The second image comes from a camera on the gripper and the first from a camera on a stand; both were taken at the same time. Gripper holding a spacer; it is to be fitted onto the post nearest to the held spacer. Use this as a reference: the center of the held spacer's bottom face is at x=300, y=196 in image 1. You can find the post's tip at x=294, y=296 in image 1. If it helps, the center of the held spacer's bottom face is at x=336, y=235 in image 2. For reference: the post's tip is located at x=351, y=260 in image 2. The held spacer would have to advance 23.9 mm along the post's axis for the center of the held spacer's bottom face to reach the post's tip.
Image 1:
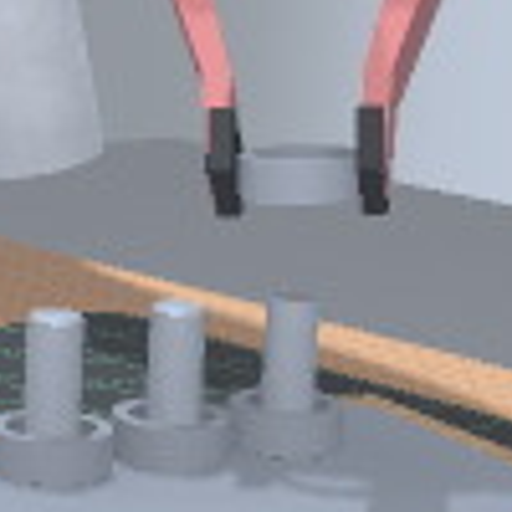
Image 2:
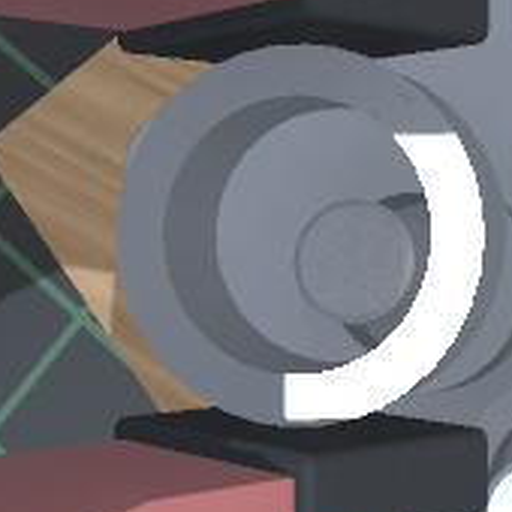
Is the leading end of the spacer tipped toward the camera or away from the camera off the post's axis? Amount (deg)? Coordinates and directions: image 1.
0°

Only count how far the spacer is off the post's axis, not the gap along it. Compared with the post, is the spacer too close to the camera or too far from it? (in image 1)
Too close

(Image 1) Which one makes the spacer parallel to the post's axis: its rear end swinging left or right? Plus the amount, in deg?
right, 5°

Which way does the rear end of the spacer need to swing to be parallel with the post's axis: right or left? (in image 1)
right
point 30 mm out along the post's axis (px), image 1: x=302, y=165
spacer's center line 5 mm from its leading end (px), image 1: x=299, y=174
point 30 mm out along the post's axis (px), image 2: x=236, y=229
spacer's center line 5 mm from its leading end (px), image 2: x=316, y=235
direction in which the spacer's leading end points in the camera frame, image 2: [0.16, 0.02, 0.99]
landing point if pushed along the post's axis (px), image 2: x=409, y=258
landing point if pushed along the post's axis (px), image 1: x=293, y=301
